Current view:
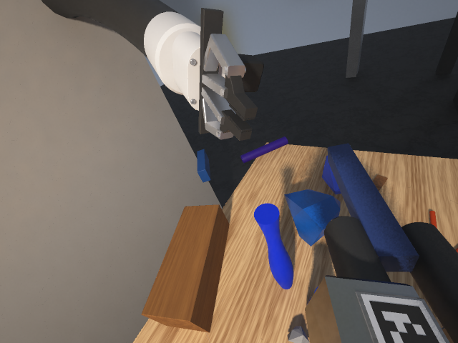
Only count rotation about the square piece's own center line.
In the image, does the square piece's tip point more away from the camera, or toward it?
Away

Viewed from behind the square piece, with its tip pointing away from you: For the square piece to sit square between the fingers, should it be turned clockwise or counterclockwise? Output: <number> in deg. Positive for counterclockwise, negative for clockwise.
-18

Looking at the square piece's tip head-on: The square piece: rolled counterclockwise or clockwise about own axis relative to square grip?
Clockwise

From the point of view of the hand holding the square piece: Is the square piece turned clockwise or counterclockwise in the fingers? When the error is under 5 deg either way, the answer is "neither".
Counterclockwise

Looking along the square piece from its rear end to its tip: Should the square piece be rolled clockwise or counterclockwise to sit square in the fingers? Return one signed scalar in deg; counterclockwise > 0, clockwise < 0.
-18
